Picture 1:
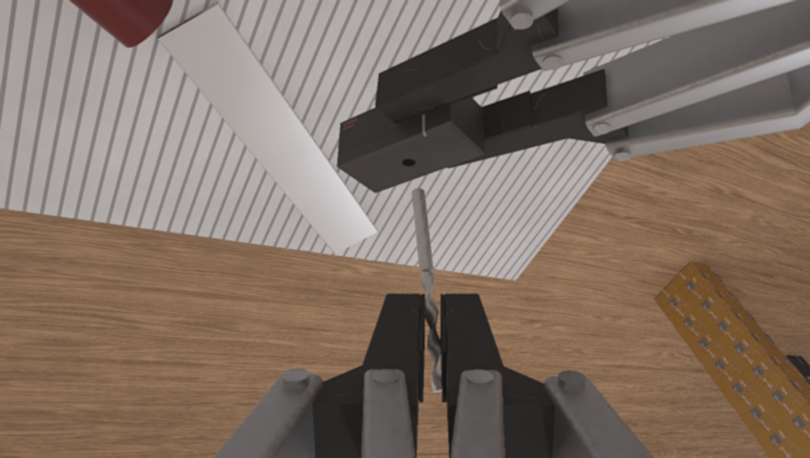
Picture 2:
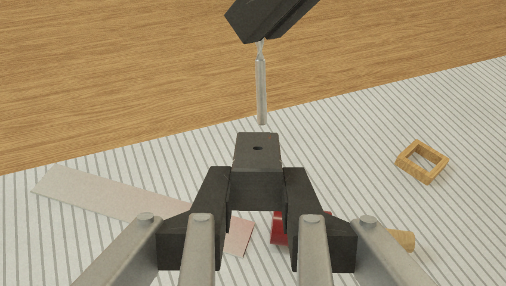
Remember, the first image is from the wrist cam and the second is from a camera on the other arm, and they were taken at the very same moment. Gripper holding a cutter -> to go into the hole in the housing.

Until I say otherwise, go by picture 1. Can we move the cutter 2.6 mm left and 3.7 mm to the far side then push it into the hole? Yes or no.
No. Tilt the cutter's back end 6 degrees left, pivoting on its leading end. Then make that move, and guide it straight in.
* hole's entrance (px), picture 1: [408, 162]
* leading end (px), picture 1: [418, 191]
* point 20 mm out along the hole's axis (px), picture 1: [407, 227]
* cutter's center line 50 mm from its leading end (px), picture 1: [438, 380]
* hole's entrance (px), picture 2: [257, 148]
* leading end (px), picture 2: [262, 123]
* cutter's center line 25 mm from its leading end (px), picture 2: [259, 54]
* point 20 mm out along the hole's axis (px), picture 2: [258, 96]
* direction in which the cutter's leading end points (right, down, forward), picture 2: [0.04, 0.90, 0.44]
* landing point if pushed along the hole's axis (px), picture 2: [261, 152]
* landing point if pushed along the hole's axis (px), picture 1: [418, 155]

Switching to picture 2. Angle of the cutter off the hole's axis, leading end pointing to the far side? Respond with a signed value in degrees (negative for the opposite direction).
5

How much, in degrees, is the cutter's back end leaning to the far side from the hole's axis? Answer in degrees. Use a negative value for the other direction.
-5
